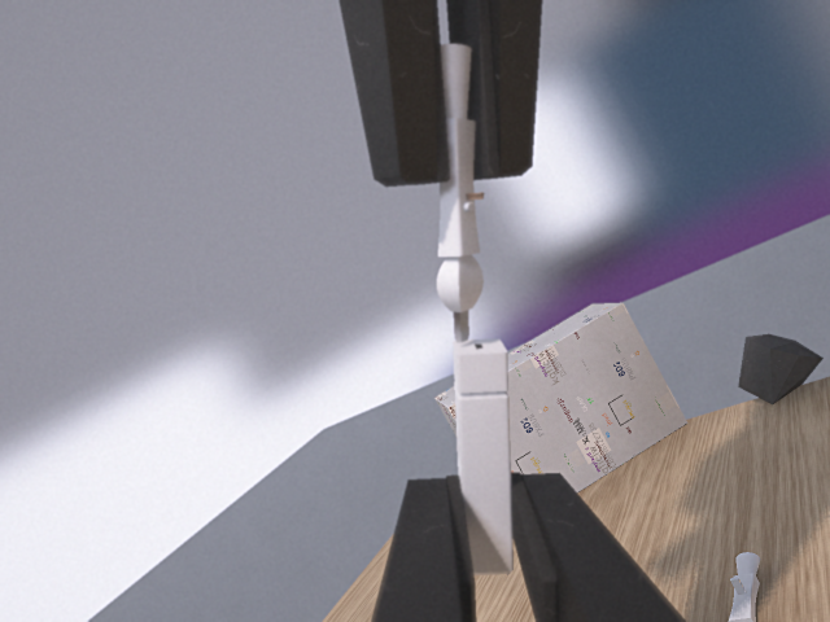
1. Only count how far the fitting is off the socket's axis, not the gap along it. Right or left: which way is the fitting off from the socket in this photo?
It's off to the left.
